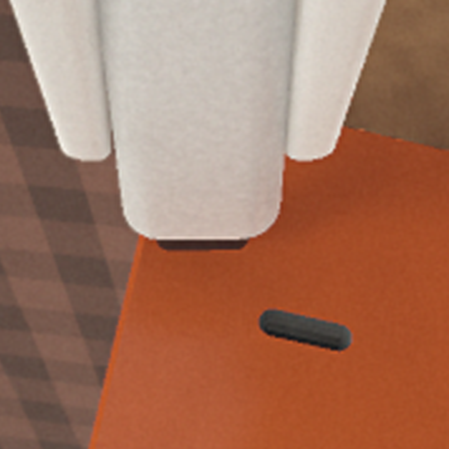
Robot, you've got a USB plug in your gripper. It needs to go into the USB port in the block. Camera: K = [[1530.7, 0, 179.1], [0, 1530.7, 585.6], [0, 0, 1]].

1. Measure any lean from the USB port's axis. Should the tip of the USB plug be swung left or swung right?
It should be swung left.
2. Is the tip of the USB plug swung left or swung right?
It's swung right.
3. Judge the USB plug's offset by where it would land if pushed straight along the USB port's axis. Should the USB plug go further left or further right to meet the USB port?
right
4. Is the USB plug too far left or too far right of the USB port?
left
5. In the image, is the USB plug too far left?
Yes
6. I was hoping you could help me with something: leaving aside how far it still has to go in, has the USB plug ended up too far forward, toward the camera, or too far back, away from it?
back
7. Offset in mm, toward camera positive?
-5 mm
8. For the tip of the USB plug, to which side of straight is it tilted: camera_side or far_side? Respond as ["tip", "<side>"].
["tip", "far_side"]
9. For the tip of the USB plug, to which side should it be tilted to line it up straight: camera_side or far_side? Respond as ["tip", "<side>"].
["tip", "camera_side"]
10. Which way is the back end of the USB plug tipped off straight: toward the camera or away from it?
The back end is tipped toward the camera.
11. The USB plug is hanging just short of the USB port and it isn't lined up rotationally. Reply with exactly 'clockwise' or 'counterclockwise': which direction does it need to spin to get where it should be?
clockwise
